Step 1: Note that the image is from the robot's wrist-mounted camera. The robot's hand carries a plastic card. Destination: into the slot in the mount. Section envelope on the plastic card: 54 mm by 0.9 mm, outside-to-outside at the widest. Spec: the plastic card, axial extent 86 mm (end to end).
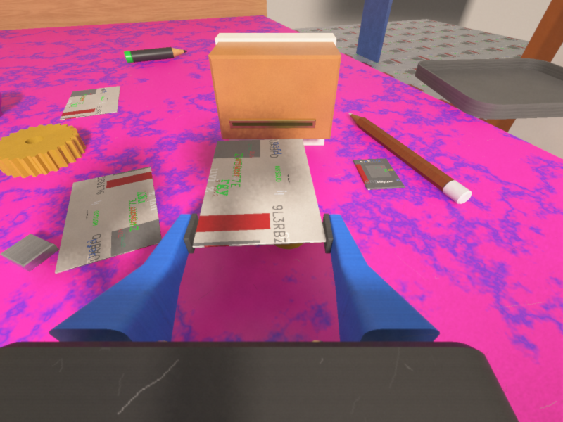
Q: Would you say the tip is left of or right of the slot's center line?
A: left

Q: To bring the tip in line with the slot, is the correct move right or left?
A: right

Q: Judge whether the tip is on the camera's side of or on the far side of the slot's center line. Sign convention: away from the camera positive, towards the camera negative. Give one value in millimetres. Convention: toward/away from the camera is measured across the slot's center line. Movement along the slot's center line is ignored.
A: 2

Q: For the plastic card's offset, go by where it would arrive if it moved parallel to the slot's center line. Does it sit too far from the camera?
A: Yes.

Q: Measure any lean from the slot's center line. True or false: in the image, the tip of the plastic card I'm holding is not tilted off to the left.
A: False

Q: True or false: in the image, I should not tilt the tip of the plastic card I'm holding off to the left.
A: True
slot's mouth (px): (272, 124)
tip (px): (260, 140)
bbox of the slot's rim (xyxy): [232, 122, 312, 126]
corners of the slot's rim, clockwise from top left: (232, 122), (312, 122), (312, 126), (232, 126)
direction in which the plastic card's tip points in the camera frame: [-0.06, -0.68, 0.73]
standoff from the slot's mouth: 21 mm
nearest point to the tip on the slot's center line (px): (271, 139)
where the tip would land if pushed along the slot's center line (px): (261, 125)
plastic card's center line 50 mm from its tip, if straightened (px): (254, 189)
